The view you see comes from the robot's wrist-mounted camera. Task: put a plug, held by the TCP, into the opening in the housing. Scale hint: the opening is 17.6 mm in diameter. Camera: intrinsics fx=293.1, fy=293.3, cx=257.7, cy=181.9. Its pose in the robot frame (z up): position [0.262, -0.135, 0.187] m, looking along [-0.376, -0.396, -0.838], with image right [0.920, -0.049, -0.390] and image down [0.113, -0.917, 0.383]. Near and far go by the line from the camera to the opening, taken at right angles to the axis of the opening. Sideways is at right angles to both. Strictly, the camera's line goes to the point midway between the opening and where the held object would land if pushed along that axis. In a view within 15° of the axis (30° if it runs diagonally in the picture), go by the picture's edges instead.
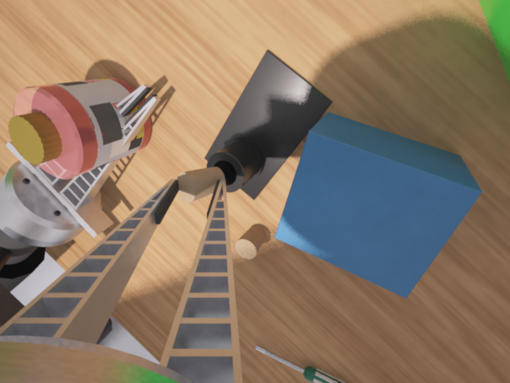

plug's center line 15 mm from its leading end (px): (197, 183)
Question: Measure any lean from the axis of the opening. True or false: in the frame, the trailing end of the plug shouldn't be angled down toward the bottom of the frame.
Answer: False
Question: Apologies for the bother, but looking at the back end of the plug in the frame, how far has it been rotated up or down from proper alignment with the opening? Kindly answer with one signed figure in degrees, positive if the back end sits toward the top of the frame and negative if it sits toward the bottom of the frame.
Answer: +16°
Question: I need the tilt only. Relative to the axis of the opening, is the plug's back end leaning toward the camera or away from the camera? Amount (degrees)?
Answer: away, 12°
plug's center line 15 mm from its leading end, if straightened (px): (204, 187)
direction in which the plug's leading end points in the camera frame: [0.67, -0.23, 0.70]
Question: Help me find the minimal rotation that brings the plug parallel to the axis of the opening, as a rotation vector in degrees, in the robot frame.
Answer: [6, 19, 0]
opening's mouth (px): (224, 173)
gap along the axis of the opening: 0.93 cm
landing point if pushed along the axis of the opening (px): (224, 173)
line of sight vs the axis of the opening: 37°
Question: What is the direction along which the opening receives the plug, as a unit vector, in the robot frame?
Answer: [0.00, 0.00, -1.00]
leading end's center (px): (217, 178)
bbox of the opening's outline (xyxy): [213, 160, 236, 185]
